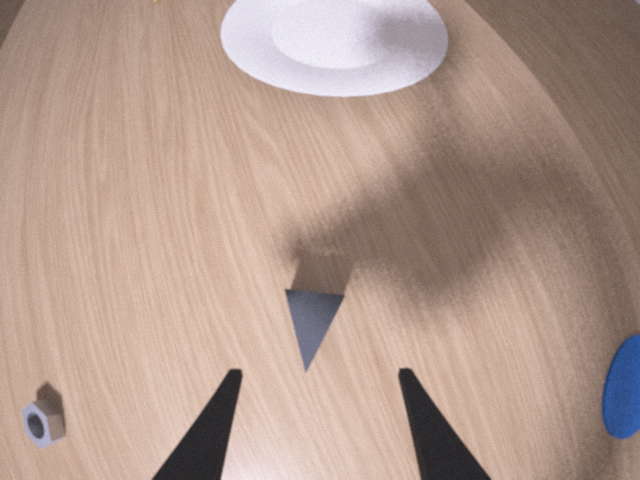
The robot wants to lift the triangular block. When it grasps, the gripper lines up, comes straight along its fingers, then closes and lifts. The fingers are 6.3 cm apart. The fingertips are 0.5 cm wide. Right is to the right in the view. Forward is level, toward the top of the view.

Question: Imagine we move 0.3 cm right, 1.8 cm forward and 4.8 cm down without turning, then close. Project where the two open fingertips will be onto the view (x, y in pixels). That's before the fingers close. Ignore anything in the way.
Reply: (269, 329) and (383, 328)

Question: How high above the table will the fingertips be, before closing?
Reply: 1.0 cm

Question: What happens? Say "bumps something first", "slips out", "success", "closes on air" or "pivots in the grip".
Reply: success

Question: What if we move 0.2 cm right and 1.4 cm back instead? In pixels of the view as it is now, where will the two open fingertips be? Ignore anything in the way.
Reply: (246, 405) and (401, 403)

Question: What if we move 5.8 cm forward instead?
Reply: (246, 232) and (393, 232)

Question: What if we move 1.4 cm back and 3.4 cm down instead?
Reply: (258, 389) and (383, 389)

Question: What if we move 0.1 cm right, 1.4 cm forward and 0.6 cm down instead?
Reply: (247, 339) and (396, 338)
